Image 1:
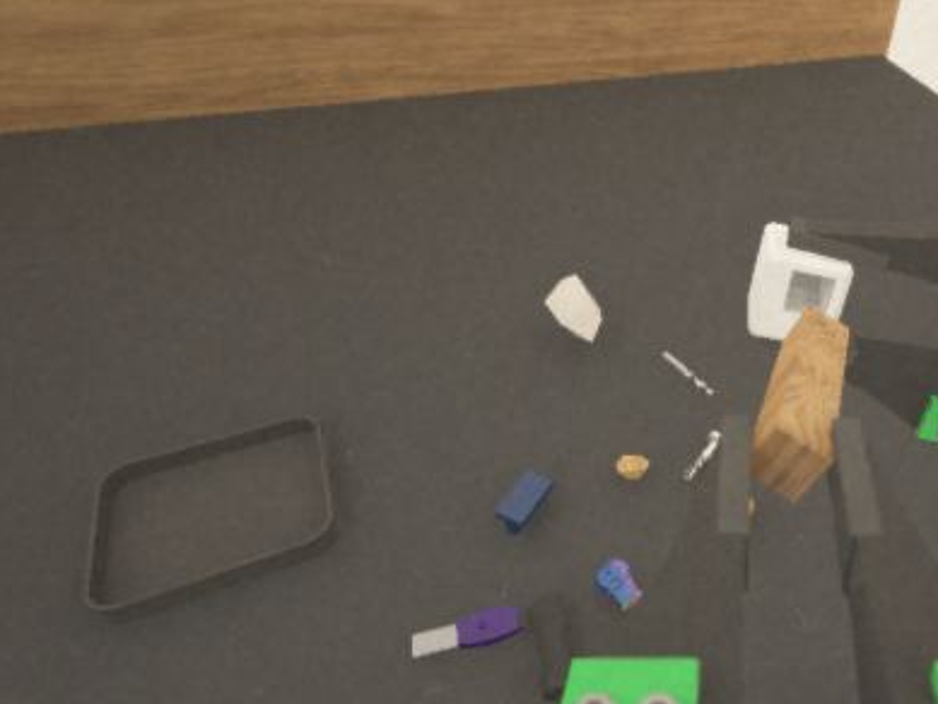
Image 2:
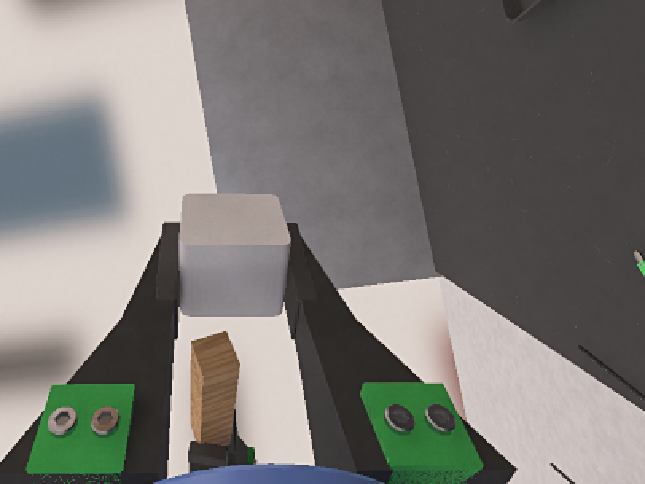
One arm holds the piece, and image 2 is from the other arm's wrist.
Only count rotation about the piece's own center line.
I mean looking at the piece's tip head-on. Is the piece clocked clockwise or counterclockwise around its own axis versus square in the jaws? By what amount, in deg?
counterclockwise, 30 degrees
